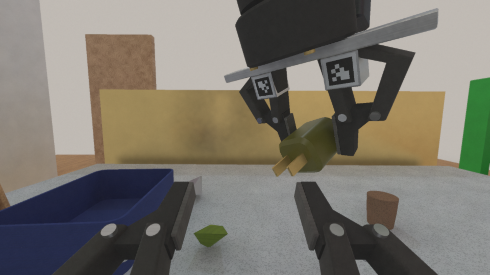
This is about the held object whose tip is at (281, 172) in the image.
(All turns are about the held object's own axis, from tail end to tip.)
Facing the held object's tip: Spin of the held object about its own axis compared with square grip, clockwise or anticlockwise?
anticlockwise
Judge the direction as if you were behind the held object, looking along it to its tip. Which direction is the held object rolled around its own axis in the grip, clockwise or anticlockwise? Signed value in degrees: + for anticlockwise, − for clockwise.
-17
